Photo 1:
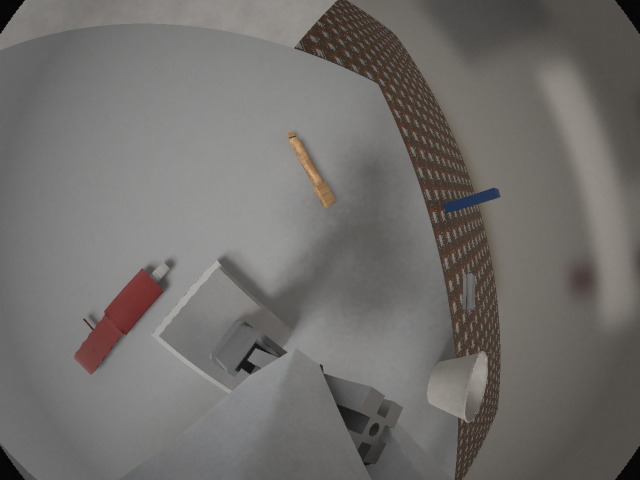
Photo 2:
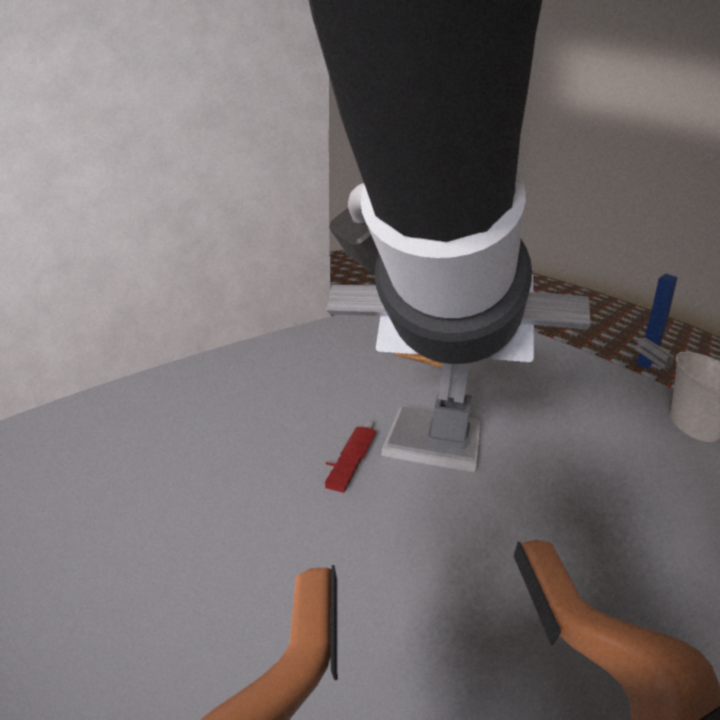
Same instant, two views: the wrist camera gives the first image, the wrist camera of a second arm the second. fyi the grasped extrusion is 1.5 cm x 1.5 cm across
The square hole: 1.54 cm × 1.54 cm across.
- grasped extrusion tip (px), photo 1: [259, 374]
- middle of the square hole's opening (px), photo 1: [261, 364]
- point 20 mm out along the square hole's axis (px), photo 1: [285, 378]
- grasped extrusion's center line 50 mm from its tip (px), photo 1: [361, 425]
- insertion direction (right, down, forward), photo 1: [-0.60, 0.21, 0.78]
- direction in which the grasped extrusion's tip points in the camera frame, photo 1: [-0.62, 0.22, 0.75]
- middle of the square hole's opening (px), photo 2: [453, 401]
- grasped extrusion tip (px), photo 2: [451, 395]
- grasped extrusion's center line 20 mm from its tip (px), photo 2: [456, 364]
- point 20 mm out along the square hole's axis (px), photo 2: [457, 372]
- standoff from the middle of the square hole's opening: 6.6 mm
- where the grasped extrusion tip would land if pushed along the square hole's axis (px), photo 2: [450, 404]
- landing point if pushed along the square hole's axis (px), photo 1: [253, 370]
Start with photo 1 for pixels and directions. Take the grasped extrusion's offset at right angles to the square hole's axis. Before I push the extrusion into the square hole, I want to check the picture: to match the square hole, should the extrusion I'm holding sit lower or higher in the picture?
higher
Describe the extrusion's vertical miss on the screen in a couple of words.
Too far down
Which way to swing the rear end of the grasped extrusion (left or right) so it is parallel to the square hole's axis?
left
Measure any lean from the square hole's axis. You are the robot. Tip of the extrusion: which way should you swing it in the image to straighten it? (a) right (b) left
a
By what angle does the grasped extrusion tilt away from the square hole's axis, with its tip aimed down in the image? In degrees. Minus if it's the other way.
1
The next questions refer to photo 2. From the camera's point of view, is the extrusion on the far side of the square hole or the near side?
The near side
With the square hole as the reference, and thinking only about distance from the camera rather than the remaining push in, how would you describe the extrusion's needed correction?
Further from the camera
